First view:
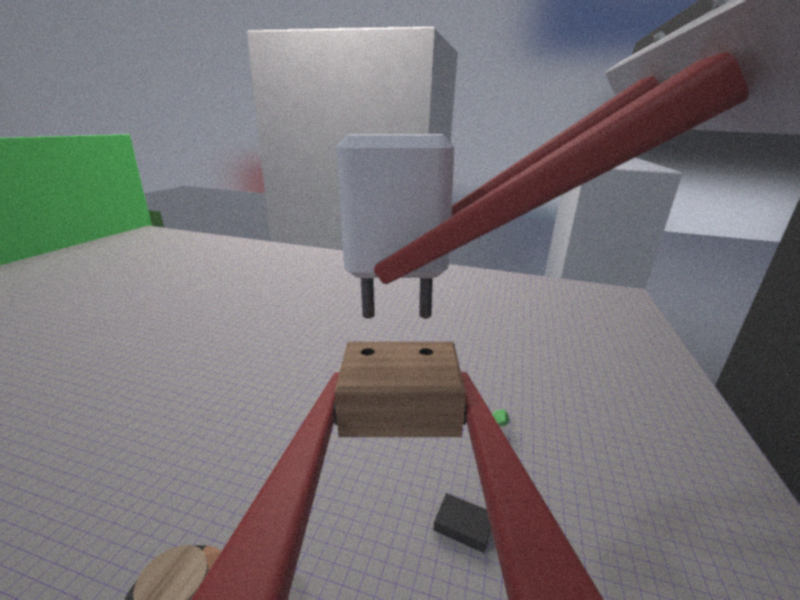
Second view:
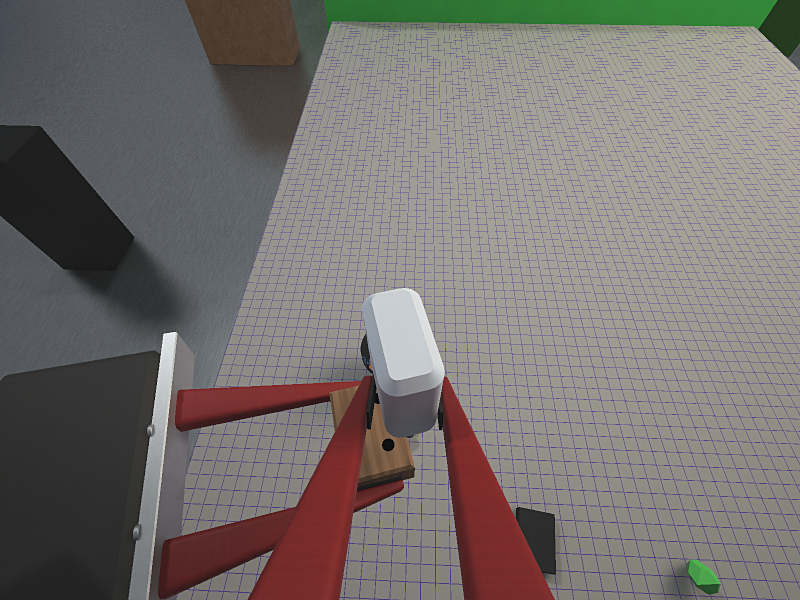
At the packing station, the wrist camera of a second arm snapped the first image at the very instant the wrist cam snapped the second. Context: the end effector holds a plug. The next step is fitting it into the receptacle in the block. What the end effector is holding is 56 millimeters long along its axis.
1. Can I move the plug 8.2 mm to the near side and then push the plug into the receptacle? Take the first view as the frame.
Yes. It's already straight, so go ahead.
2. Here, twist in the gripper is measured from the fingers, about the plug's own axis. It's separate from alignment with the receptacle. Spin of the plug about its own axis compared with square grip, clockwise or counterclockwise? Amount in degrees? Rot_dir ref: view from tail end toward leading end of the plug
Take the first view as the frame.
counterclockwise, 14°
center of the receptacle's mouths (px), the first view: [396, 351]
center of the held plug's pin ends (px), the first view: [397, 316]
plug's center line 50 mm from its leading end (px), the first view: [395, 159]
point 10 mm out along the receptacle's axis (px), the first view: [396, 324]
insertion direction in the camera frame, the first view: [0.00, 0.91, 0.41]
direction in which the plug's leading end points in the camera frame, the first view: [0.00, 0.91, 0.41]
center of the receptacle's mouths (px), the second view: [383, 420]
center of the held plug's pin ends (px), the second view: [403, 407]
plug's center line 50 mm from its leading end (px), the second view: [401, 343]
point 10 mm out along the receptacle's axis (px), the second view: [381, 411]
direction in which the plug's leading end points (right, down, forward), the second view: [0.01, 0.58, 0.81]
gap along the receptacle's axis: 8.6 mm
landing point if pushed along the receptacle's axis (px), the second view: [403, 415]
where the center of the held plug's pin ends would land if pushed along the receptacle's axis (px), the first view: [397, 338]
